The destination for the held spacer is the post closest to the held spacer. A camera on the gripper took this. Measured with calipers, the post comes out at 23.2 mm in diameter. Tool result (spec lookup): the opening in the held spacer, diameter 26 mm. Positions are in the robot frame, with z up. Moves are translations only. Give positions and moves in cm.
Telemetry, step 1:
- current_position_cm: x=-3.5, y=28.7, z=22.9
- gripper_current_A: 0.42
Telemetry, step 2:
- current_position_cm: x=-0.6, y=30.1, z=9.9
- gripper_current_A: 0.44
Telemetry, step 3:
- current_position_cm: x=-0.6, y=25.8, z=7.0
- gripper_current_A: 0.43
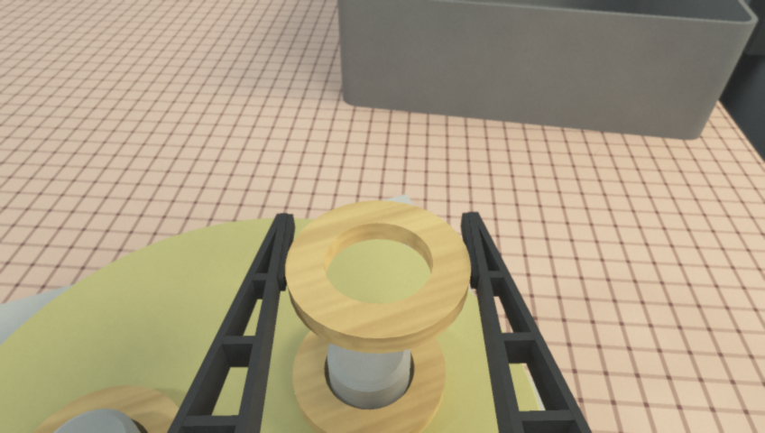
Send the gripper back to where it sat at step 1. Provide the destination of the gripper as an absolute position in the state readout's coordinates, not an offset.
x=-3.5, y=28.7, z=22.9

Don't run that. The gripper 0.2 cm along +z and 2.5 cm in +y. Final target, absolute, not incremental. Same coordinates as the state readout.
x=-0.6, y=28.3, z=7.2

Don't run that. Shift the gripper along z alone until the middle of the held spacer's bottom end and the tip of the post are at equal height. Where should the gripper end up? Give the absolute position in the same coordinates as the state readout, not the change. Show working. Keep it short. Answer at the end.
Now at x=-0.6, y=25.8, z=7.0
Move by x=0.0, y=0.0, z=-2.7
x: -0.6 + 0.0 = -0.6
y: 25.8 + 0.0 = 25.8
z: 7.0 - 2.7 = 4.3
Answer: x=-0.6, y=25.8, z=4.3
